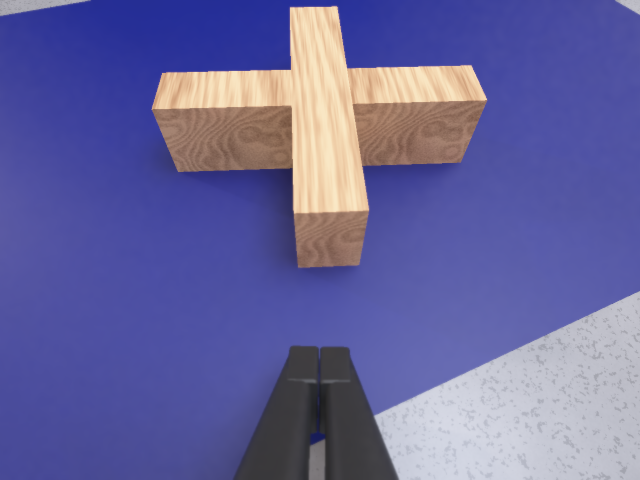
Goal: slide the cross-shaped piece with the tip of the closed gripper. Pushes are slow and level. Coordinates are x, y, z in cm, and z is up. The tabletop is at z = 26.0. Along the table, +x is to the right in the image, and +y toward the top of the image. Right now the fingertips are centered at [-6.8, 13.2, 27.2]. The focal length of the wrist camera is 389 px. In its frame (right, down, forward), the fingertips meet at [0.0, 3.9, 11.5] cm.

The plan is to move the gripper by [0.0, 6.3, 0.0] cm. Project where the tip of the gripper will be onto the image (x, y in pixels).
[318, 205]

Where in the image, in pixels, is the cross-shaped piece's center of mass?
[320, 120]

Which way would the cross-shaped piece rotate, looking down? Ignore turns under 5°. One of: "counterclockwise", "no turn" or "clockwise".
no turn
